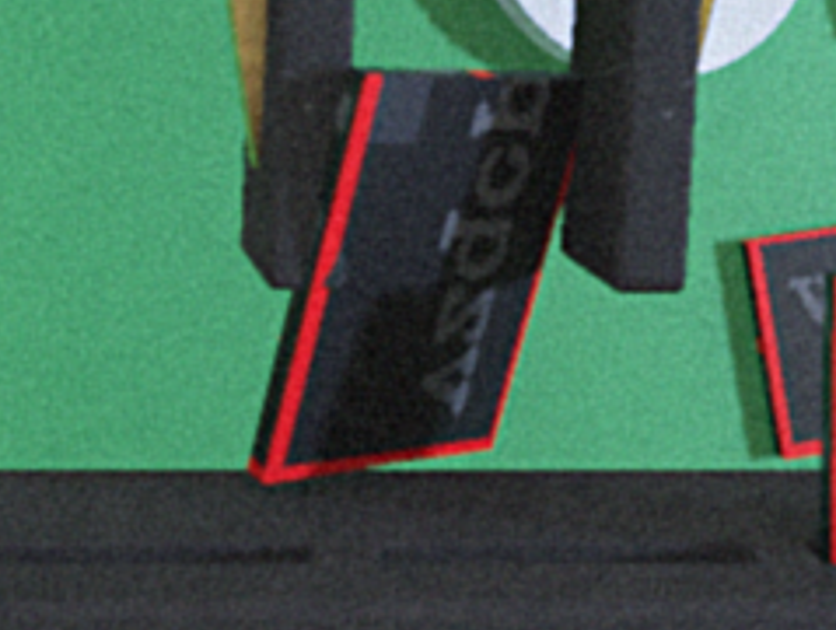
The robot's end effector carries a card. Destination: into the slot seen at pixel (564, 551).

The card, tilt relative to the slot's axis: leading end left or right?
Left
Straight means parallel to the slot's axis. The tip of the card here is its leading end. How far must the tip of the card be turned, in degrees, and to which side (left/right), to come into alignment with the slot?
14 degrees, right
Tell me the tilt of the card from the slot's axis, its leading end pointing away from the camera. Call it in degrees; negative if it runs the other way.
8
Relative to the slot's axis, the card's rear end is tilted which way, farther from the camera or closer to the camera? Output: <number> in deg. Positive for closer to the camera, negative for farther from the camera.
8
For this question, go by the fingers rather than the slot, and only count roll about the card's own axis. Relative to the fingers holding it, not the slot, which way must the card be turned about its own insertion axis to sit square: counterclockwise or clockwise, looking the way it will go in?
Clockwise
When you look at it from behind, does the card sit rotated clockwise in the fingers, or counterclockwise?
counterclockwise
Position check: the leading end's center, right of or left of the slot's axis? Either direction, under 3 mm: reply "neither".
Left
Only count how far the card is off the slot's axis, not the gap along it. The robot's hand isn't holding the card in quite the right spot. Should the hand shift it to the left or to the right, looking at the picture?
It should shift it to the right.
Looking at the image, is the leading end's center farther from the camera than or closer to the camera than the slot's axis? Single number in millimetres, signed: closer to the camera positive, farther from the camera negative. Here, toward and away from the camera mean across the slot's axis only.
-14
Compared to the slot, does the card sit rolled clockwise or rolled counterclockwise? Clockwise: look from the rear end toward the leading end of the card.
Counterclockwise
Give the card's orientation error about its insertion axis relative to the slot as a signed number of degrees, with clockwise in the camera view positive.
-34°
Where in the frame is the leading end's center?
(373, 460)
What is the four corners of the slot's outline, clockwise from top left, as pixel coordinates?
(376, 542), (739, 542), (757, 560), (384, 560)
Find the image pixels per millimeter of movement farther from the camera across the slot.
5.2
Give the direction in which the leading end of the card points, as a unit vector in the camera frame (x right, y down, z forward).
[-0.21, 0.95, 0.22]
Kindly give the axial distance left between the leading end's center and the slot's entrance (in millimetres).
1
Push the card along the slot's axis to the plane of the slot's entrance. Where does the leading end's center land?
(373, 475)
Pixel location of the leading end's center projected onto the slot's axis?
(564, 534)
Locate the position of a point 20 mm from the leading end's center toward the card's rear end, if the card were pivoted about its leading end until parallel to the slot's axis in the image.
(374, 204)
